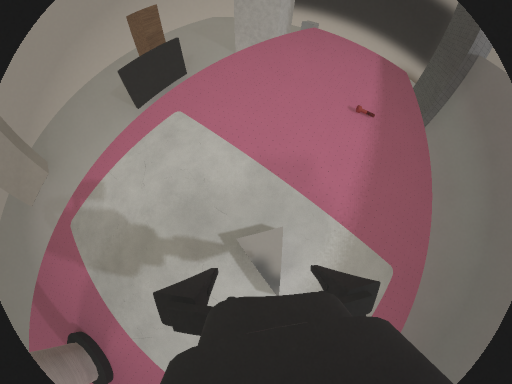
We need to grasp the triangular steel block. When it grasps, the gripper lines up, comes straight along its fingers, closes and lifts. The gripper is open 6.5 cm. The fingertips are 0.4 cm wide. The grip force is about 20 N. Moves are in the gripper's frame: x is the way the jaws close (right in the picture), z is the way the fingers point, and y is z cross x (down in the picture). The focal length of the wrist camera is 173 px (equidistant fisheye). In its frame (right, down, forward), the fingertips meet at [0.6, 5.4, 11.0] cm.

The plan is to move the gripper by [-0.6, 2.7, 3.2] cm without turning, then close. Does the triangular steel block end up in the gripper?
Yes
